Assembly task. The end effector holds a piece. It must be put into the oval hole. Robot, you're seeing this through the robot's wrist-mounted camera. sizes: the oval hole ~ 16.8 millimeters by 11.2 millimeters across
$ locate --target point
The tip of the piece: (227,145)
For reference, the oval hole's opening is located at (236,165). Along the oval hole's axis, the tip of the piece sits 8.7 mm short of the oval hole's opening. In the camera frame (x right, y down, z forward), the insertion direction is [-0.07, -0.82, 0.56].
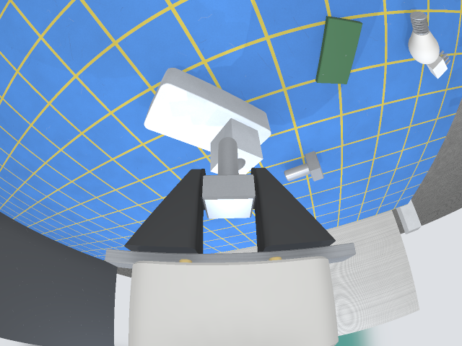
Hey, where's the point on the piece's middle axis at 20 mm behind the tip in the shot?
(228,173)
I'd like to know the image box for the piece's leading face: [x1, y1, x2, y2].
[220, 137, 235, 153]
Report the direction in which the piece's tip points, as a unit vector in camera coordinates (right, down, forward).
[-0.04, -0.84, 0.55]
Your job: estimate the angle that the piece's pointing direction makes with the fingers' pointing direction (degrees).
0
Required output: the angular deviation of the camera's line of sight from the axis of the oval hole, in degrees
52
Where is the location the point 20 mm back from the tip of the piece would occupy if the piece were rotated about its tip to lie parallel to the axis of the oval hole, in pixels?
(229,173)
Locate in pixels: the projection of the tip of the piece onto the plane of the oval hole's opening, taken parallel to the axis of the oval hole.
(227,135)
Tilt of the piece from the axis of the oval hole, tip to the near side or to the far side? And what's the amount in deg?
1° to the near side
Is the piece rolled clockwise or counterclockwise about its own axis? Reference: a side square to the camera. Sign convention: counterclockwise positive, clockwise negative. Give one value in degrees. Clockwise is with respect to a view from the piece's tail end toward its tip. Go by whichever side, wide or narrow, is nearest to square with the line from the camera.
0
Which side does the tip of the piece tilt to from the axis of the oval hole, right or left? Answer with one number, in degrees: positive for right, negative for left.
2
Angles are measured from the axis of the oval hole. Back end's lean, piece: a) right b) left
b
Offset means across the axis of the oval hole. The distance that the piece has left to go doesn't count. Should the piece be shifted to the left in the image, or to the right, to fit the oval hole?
It should be shifted to the right.
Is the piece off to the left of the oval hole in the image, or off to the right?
It's off to the left.
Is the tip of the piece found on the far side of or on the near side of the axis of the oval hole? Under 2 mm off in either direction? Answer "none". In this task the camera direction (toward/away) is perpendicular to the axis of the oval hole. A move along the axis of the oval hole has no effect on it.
Near side
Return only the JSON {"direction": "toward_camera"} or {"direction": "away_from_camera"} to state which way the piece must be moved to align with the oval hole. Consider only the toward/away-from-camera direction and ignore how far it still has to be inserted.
{"direction": "away_from_camera"}
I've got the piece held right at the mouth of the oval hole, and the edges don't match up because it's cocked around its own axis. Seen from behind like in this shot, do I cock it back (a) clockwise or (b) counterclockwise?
a
